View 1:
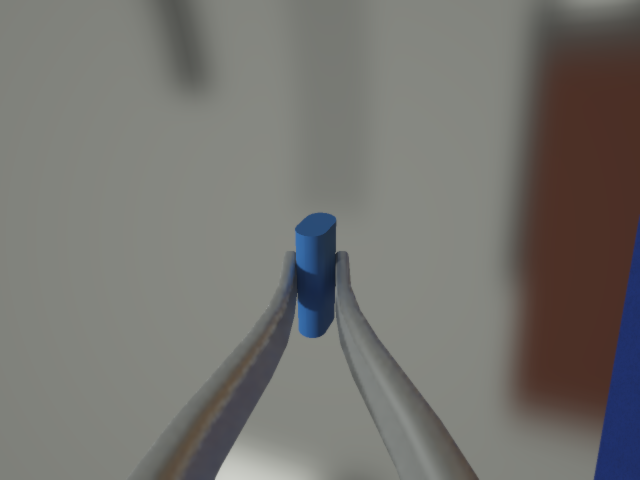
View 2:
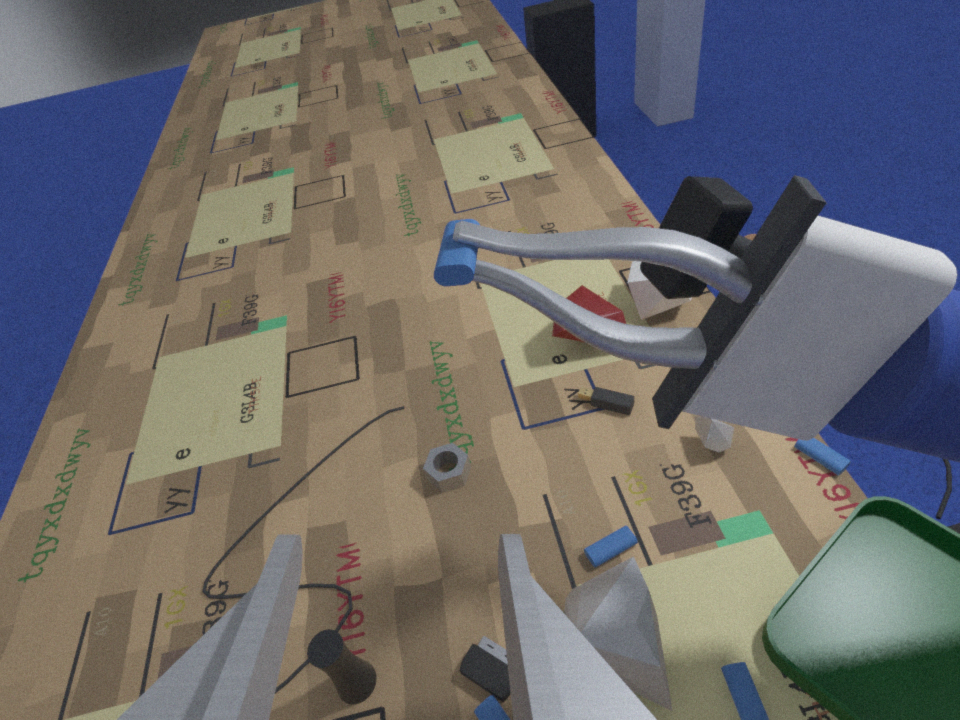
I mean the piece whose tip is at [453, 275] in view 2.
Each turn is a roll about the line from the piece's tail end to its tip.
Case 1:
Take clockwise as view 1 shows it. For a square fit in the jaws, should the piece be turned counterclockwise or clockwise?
counterclockwise
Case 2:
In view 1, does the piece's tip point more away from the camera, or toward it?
away
